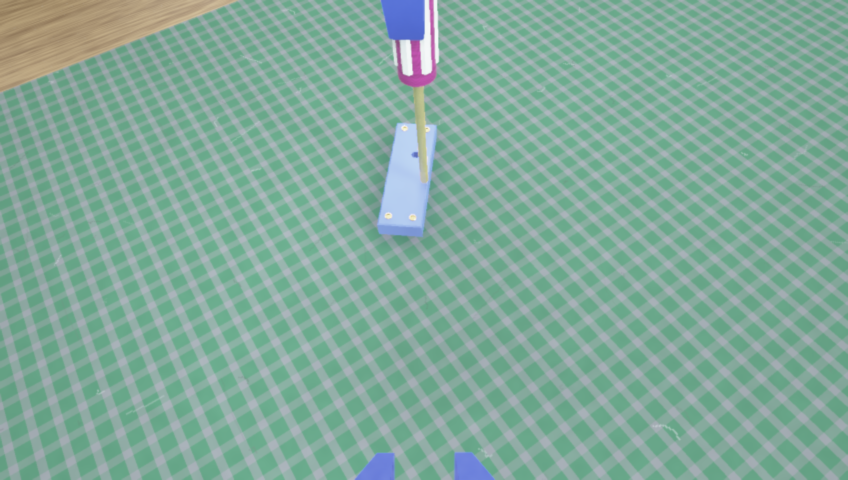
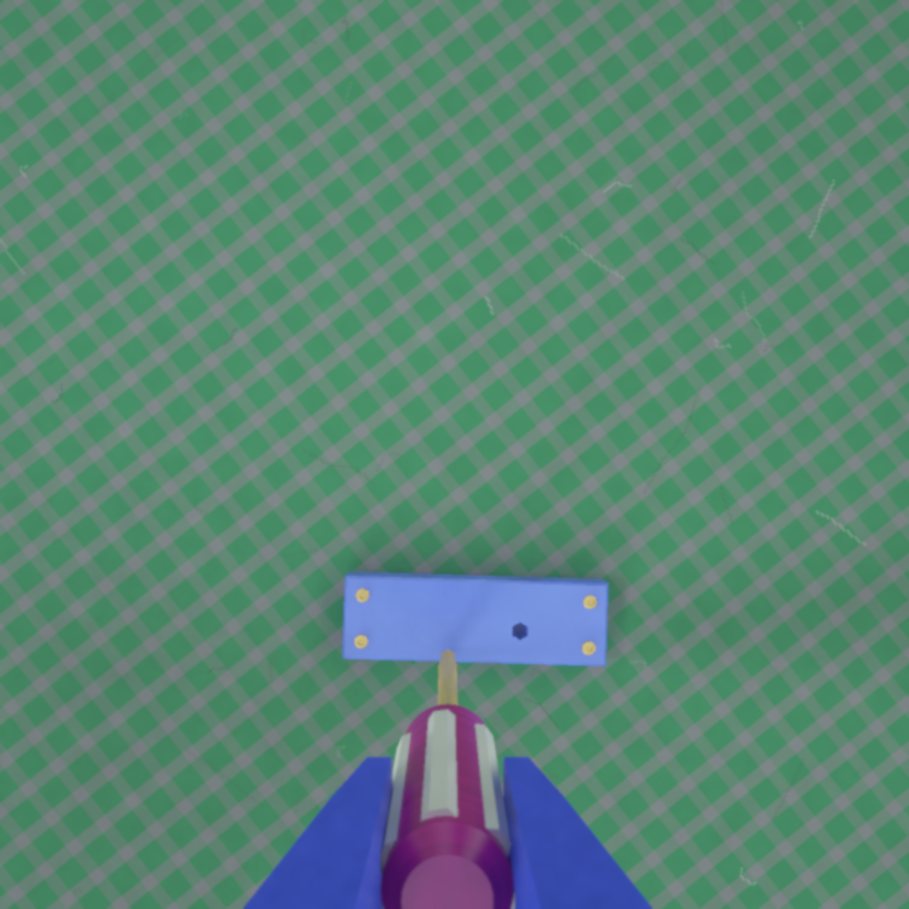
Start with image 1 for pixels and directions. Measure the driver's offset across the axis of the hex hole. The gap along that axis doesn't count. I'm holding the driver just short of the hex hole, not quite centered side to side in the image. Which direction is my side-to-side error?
Rightward.
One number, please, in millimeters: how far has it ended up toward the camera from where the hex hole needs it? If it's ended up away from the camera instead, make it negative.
+22.3 mm
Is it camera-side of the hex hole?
Yes.
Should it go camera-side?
No.
